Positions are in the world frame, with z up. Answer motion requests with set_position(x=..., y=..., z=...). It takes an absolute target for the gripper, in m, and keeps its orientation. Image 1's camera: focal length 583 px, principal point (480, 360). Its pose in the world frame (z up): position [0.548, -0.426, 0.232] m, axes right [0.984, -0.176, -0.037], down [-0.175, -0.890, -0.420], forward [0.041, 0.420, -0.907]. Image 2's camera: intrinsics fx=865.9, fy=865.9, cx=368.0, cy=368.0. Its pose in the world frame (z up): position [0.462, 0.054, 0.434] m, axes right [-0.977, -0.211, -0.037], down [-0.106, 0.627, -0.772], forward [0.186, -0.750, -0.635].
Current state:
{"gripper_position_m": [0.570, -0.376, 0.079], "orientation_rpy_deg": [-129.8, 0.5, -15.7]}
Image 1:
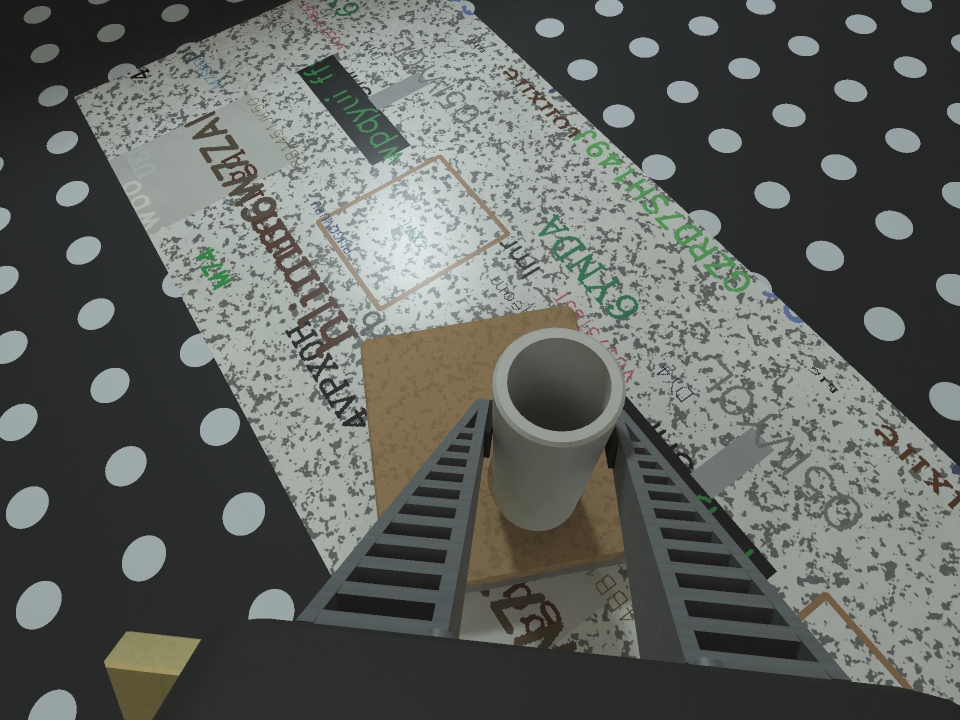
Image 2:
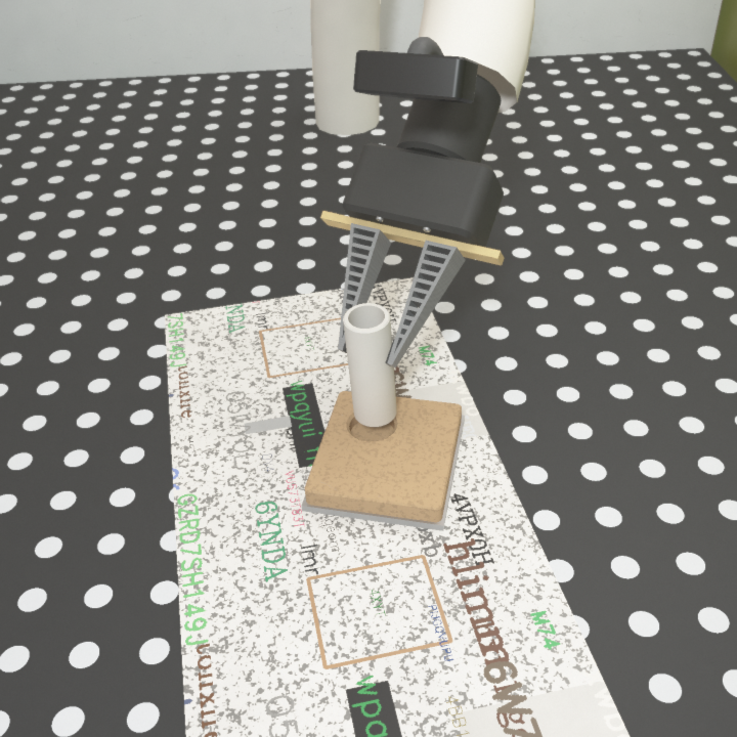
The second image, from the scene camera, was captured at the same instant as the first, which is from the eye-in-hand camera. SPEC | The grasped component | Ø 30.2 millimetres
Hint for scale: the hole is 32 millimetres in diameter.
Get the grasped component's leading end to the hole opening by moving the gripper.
set_position(x=0.572, y=-0.371, z=0.072)
